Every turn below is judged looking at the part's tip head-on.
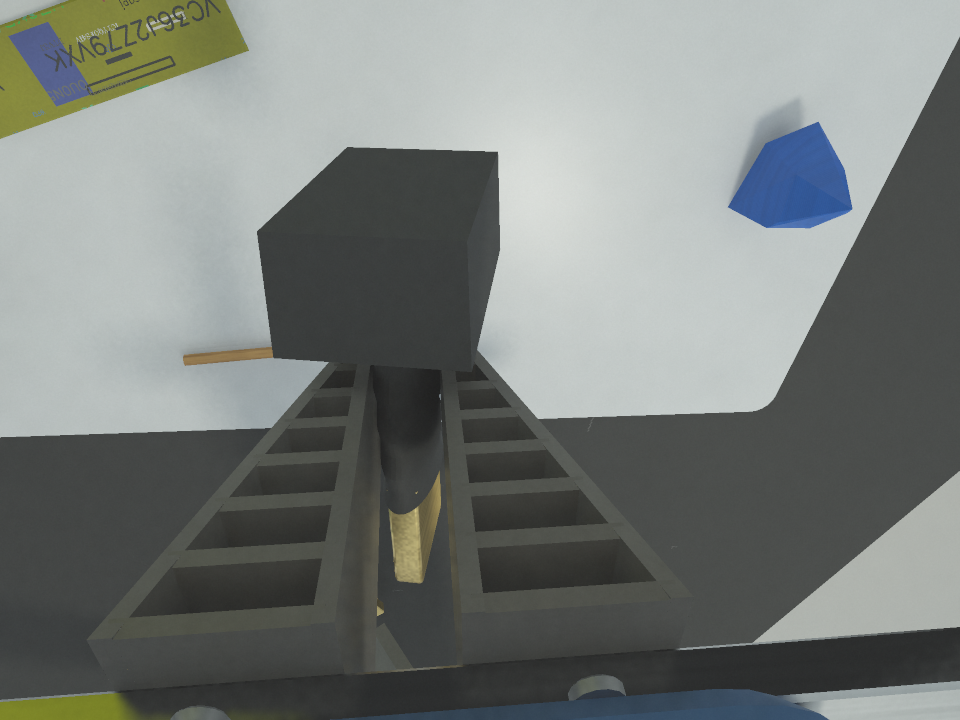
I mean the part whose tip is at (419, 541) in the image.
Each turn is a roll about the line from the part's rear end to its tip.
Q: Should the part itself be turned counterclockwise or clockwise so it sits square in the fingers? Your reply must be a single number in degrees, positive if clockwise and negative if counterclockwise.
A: 12
